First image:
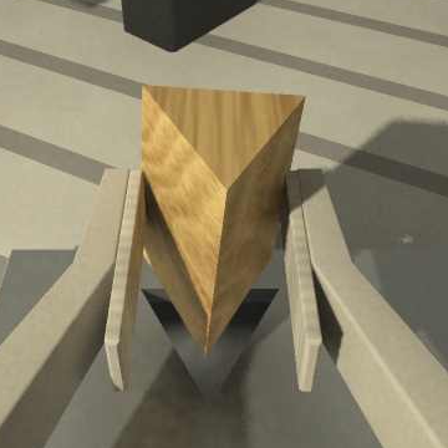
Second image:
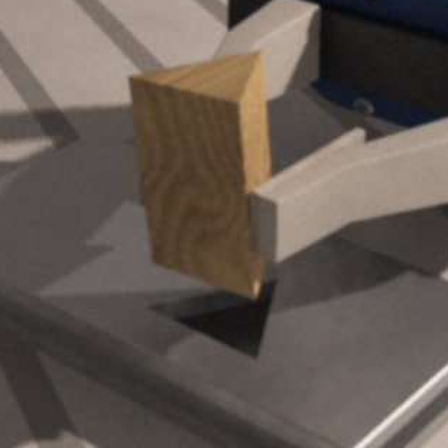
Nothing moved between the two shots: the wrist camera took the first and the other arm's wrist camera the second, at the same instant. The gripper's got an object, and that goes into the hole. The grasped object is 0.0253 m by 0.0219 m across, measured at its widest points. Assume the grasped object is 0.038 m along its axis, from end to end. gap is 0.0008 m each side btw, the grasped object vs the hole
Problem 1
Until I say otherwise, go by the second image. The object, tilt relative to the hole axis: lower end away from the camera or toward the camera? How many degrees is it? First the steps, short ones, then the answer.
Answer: If it were straight, the object would be seen about 58° from end-on
It's seen about 61° from end-on
Its top leans 61 - 58 = 3° away from the camera, so its lower end points toward the camera
=> 3° toward
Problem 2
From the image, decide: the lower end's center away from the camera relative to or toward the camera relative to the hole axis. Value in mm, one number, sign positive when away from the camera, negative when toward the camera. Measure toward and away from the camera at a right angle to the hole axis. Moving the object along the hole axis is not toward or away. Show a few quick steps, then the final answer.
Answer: The second image: lower end at (227, 264), hole at (226, 314)
The first image: lower end at (206, 283), hole at (209, 324)
Let g be the gap along the axis, d the offset away from the second image's camera, and s the offset to the right in the second image
s ≈ 0.2 mm
In the second image it looks 9.4 mm out along the axis: 0.83 g + 0.56 d = 9.4
In the first image it looks 6.9 mm out along the axis: 0.56 g - 0.64 d - 0.53 s = 6.9
Solving: g = 11.8 mm, d = -0.7 mm
=> -0.7
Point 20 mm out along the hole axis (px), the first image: (209, 255)
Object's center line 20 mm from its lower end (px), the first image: (215, 204)
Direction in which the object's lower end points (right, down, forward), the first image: [-0.08, 0.80, 0.60]
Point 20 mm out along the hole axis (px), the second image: (225, 224)
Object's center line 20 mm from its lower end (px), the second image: (218, 167)
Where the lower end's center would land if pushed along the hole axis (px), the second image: (228, 316)
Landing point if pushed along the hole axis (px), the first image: (206, 322)
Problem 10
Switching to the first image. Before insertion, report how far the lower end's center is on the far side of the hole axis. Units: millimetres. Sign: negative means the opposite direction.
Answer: 0.4
